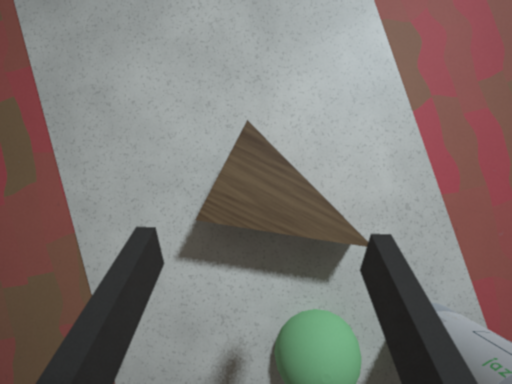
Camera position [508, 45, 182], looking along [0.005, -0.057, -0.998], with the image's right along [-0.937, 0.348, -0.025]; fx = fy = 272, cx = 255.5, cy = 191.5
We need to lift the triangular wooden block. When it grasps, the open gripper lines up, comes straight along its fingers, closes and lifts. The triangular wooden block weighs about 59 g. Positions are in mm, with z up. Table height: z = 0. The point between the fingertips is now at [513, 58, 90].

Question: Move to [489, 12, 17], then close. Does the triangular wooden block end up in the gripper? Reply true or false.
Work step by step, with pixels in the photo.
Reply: Open fingertips: [217, 143] and [328, 145]
Their height above the table: 17 mm
Way in: clear.
The fingers overlap it by 27 mm from their tips.
They meet a corner or a slope.
That's too steep for friction to hold.
Answer: false

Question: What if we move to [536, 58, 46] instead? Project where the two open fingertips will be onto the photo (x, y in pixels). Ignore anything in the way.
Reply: [151, 247] and [287, 251]

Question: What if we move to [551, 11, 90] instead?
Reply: [17, 153] and [209, 158]

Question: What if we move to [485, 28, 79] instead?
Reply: [214, 141] and [393, 145]

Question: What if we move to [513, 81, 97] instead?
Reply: [178, 318] and [400, 327]

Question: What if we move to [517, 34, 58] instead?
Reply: [162, 188] and [310, 192]

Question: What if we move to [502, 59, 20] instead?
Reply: [223, 223] and [337, 226]
